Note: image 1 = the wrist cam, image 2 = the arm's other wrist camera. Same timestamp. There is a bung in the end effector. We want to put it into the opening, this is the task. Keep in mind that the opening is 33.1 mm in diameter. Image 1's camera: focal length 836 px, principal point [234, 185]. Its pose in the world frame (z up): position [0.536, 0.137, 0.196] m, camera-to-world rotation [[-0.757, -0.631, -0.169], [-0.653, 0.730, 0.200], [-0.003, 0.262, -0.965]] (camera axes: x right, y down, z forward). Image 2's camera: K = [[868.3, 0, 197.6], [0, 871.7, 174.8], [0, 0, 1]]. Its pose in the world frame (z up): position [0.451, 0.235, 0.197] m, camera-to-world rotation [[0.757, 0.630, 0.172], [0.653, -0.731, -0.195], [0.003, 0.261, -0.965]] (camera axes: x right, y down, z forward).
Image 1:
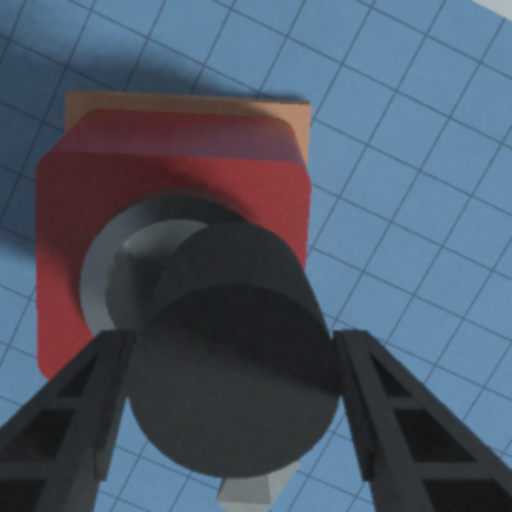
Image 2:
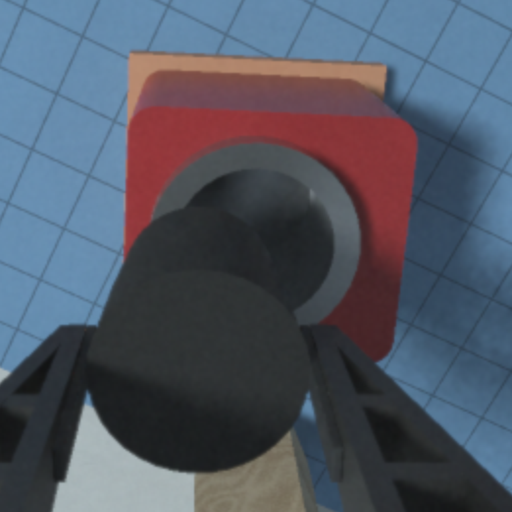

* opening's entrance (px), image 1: [181, 293]
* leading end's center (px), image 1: [234, 289]
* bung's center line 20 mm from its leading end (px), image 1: [234, 331]
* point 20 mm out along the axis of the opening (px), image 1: [174, 333]
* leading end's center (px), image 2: [198, 278]
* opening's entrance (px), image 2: [254, 246]
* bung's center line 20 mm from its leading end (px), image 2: [198, 321]
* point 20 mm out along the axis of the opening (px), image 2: [261, 284]
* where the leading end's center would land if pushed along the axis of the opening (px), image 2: [198, 264]
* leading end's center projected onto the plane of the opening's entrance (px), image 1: [234, 276]
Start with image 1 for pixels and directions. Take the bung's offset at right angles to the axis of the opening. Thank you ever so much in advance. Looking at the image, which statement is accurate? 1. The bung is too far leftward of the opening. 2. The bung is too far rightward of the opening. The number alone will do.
2
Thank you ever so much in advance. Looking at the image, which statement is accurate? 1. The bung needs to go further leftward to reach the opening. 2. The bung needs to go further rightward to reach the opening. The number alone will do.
1
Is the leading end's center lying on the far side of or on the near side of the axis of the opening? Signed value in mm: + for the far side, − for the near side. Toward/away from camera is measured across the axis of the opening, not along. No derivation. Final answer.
-4.9
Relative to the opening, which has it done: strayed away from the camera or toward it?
toward
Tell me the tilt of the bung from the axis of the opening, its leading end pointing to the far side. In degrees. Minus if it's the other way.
0
